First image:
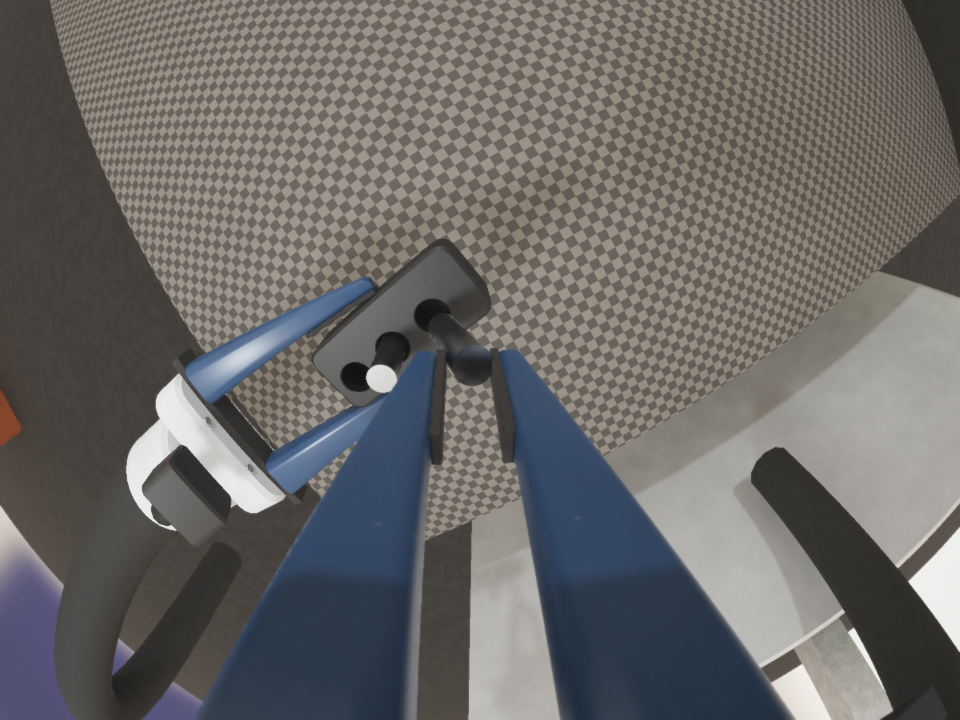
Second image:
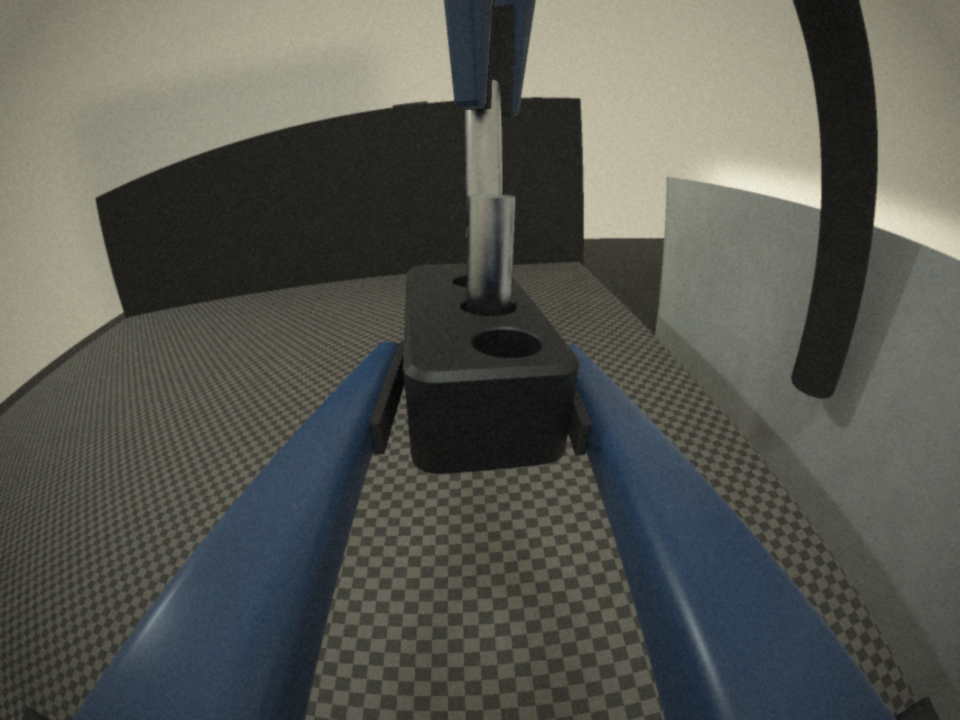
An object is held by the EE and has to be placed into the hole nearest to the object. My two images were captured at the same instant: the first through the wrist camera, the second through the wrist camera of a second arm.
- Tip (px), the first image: [442, 327]
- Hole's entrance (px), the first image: [432, 316]
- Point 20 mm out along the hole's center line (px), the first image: [429, 334]
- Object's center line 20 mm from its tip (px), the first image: [452, 339]
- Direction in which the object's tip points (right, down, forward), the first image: [-0.24, -0.27, 0.93]
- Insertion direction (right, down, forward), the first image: [-0.05, -0.42, 0.91]
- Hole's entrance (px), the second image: [475, 280]
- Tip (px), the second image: [484, 236]
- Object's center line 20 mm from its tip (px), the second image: [483, 172]
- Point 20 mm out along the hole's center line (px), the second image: [477, 214]
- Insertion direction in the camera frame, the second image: [-0.02, 0.89, 0.46]
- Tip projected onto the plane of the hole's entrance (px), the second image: [483, 277]
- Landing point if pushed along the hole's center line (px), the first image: [443, 316]
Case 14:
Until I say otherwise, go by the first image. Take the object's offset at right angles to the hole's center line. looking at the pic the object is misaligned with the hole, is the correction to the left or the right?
to the left
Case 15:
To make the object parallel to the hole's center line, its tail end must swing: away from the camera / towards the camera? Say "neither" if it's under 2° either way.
Away
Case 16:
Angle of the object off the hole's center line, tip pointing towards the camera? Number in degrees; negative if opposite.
-10
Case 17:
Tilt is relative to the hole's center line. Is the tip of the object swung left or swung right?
It's swung left.
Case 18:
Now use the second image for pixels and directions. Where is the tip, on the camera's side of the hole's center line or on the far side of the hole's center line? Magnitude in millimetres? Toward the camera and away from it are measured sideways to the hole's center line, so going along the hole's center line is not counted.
4 mm to the far side
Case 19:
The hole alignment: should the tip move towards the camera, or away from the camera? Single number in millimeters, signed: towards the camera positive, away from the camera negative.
+4
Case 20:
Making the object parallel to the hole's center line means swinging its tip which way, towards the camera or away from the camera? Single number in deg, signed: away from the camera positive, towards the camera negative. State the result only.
+14
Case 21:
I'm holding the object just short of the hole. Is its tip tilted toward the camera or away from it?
Toward the camera.
